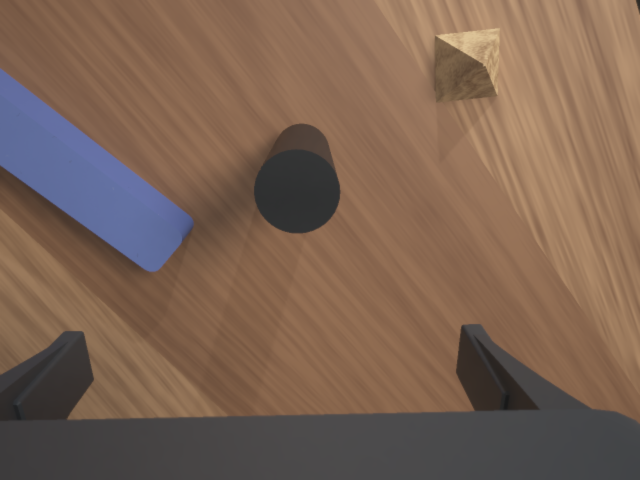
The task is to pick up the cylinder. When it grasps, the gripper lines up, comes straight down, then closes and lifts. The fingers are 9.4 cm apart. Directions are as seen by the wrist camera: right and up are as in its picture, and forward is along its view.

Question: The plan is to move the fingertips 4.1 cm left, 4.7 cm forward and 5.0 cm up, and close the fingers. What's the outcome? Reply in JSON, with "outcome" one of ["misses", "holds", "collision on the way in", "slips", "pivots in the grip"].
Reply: {"outcome": "collision on the way in"}

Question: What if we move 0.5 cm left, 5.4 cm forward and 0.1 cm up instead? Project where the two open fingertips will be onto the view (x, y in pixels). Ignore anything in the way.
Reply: [151, 316] and [401, 312]

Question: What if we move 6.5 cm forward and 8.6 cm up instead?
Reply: [174, 98] and [407, 96]

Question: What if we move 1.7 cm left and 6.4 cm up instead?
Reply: [22, 105] and [391, 102]
